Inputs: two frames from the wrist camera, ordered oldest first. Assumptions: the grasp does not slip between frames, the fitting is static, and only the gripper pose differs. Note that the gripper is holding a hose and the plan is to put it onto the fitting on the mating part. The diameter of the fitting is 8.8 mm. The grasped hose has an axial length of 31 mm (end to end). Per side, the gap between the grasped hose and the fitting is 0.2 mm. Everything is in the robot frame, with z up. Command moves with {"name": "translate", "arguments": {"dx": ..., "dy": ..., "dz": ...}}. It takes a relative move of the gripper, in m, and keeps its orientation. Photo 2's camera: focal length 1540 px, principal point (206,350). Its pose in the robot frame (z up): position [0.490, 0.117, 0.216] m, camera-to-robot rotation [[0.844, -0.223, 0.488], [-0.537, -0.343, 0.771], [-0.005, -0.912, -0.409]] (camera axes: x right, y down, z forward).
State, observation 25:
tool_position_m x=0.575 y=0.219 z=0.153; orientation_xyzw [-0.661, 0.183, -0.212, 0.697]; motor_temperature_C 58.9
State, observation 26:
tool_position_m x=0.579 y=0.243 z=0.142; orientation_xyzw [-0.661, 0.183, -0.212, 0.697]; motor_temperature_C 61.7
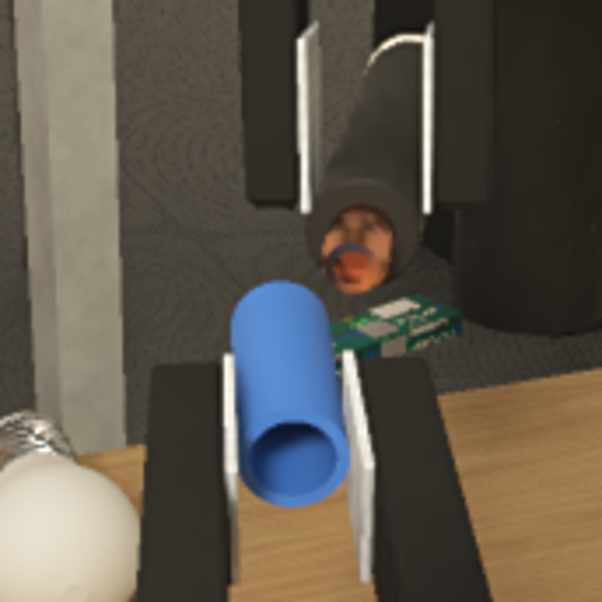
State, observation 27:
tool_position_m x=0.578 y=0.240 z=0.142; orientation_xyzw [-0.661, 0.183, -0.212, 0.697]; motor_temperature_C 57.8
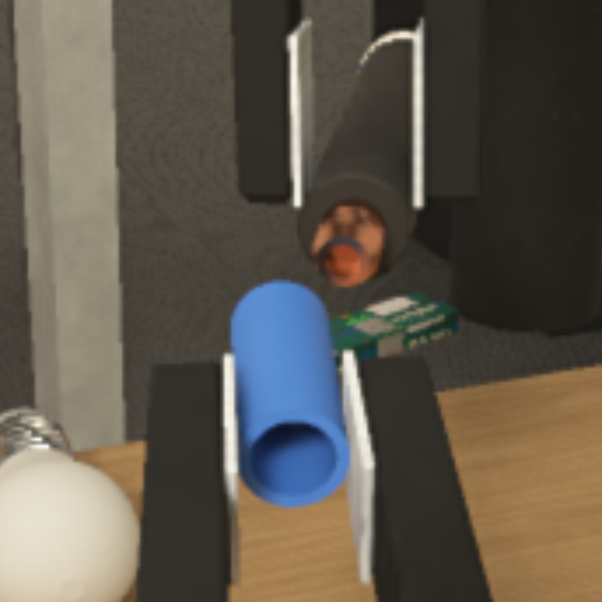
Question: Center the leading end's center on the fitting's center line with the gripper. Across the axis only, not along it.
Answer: {"name": "translate", "arguments": {"dx": 0.005, "dy": -0.004, "dz": 0.004}}
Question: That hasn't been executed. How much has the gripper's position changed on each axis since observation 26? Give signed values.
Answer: x=-0.001 y=-0.003 z=0.000
